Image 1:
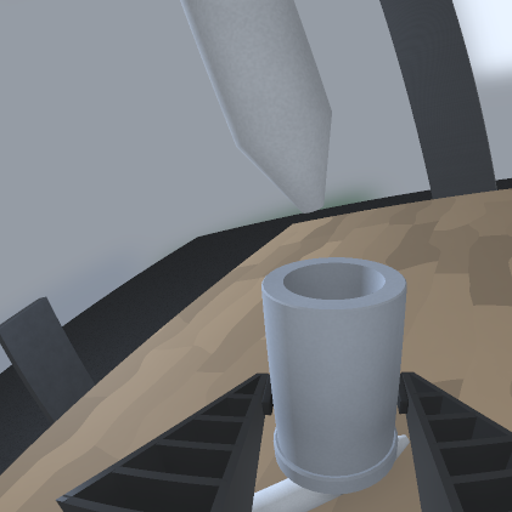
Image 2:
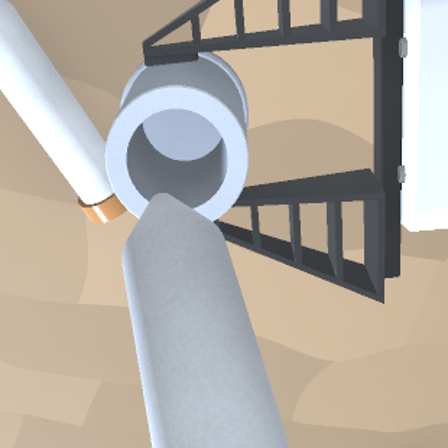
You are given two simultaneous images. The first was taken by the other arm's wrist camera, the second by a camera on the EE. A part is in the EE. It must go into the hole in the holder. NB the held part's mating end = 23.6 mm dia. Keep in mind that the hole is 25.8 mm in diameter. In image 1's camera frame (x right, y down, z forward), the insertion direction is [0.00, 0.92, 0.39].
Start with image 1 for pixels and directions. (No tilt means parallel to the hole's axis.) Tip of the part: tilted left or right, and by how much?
Right by 17.4°
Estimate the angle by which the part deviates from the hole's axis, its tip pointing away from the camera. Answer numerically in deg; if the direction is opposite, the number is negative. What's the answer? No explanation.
+8.5
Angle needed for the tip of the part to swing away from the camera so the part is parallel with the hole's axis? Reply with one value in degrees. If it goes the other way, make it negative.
-8.5
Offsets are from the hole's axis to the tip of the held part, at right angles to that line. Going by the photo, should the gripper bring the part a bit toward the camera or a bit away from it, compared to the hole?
A bit toward the camera, 4 mm.
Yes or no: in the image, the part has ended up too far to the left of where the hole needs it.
Yes
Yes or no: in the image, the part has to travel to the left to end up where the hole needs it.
No
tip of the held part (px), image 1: [312, 207]
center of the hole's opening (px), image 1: [334, 279]
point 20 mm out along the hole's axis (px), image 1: [333, 200]
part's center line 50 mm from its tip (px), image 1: [242, 15]
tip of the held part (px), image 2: [162, 203]
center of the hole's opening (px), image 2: [177, 161]
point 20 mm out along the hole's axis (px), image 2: [173, 183]
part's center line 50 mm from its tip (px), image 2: [195, 342]
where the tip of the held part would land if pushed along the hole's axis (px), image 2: [166, 182]
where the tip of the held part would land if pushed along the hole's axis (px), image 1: [314, 274]
